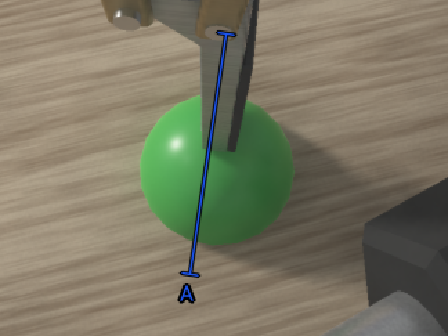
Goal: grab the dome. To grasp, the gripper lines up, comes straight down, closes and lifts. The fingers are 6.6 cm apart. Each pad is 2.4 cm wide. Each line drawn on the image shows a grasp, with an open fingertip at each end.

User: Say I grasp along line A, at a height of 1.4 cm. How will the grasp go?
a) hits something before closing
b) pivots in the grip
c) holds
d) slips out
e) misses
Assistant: d
